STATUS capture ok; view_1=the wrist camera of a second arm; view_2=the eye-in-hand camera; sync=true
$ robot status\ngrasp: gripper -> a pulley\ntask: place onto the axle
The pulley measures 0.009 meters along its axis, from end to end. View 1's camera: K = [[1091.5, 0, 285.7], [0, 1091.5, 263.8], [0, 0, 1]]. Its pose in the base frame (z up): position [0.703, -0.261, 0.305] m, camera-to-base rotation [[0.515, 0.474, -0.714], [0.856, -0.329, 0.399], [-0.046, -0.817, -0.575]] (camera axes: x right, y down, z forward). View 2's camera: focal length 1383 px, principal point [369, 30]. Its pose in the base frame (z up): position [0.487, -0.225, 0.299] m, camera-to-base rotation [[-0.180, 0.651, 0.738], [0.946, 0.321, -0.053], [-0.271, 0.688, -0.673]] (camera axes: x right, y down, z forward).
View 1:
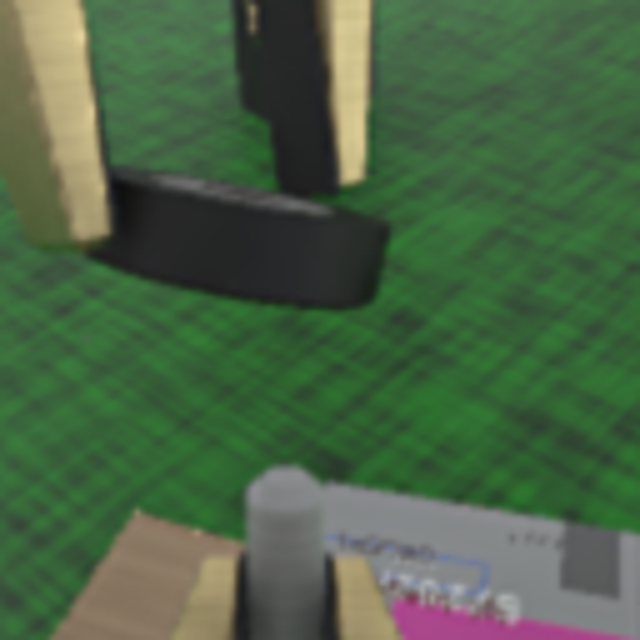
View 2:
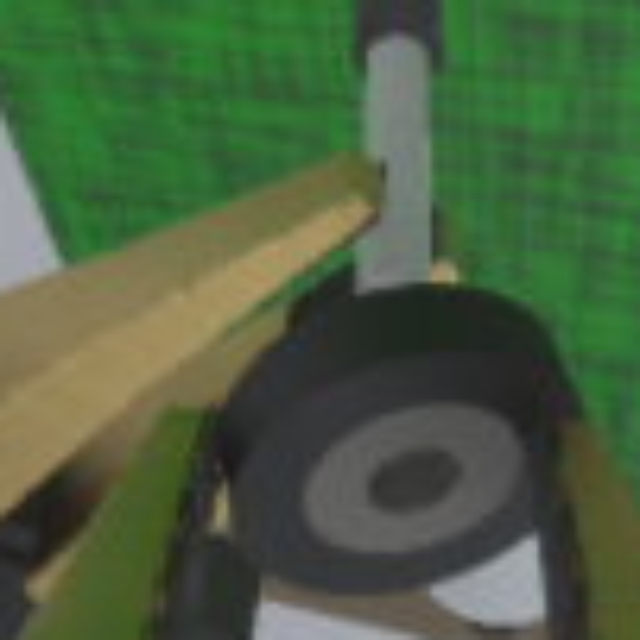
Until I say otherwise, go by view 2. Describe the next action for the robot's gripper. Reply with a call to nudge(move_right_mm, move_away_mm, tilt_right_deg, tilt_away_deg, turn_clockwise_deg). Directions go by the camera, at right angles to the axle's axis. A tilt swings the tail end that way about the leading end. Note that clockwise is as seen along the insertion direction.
nudge(0.2, 9.7, -15, -1, 0)
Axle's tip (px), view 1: [286, 476]
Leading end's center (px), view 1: [226, 274]
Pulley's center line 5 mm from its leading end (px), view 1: [234, 231]
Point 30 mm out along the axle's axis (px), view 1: [286, 219]
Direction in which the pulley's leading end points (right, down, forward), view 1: [-0.19, 0.97, 0.12]
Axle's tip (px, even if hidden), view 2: [394, 315]
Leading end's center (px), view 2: [390, 405]
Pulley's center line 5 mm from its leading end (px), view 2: [403, 445]
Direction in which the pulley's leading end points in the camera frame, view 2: [-0.23, -0.55, 0.80]
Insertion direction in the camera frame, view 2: [0.02, -0.56, 0.83]
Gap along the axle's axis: 22 mm
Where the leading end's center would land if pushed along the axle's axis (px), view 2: [393, 253]
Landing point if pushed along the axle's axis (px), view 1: [229, 448]
